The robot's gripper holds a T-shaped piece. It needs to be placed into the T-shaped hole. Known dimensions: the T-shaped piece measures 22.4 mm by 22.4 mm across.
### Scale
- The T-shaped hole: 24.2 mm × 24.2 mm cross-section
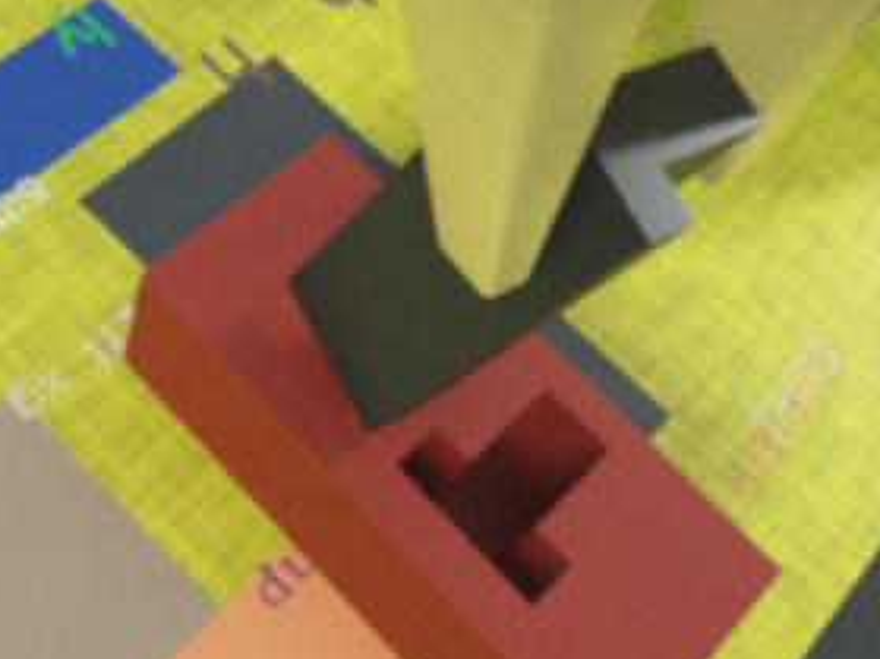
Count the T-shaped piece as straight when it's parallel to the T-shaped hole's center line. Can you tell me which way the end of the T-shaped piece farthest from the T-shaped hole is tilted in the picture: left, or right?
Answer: Right

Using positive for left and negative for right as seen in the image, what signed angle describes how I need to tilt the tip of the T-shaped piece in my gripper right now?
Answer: -12°

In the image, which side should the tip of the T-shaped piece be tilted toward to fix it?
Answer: Right

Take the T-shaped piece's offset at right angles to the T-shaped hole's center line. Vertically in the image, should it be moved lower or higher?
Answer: Lower

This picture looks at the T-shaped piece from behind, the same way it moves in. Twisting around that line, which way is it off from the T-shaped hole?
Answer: Clockwise.

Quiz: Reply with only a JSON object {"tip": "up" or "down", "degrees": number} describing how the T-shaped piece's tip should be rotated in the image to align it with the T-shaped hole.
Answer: {"tip": "down", "degrees": 2}

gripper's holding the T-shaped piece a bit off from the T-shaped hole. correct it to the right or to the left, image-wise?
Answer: to the right

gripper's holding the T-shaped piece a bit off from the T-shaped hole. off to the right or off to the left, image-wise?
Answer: to the left
